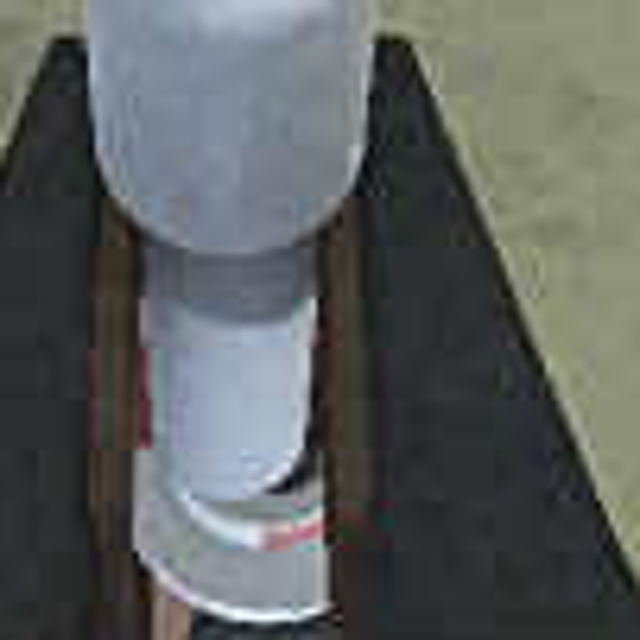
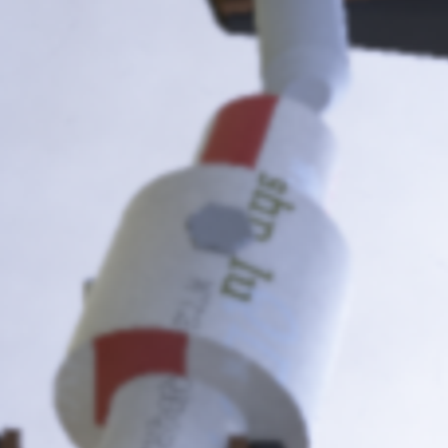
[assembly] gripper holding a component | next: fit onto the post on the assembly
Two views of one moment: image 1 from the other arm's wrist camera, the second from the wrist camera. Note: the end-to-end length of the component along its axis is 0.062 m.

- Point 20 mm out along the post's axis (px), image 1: (229, 564)

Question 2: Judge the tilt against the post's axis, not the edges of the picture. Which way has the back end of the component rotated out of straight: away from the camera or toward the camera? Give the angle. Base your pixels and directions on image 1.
Away from the camera, 15°

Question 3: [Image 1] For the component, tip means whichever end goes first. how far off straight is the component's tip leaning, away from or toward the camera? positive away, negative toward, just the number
-15°
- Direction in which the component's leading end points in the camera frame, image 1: [-0.02, -0.25, -0.97]
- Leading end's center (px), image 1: (269, 416)

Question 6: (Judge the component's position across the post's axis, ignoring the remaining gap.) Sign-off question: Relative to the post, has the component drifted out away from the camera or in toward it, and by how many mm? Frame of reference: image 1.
Out away from the camera, 3.2 mm

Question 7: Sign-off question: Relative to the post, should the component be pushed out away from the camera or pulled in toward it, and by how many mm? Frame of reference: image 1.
In toward the camera, 3.2 mm
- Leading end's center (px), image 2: (271, 151)
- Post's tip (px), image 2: (307, 96)
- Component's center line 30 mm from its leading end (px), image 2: (184, 406)
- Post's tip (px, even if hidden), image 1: (229, 439)
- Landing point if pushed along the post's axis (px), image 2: (268, 116)
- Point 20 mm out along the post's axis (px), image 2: (323, 259)
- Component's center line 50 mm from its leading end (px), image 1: (260, 496)
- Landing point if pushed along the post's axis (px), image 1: (270, 383)

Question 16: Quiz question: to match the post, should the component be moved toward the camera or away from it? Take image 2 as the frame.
Toward it

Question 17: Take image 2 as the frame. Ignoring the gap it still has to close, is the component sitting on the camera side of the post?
No

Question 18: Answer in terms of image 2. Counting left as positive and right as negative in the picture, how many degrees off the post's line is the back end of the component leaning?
15°

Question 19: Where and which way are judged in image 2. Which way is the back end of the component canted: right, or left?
It's canted left.
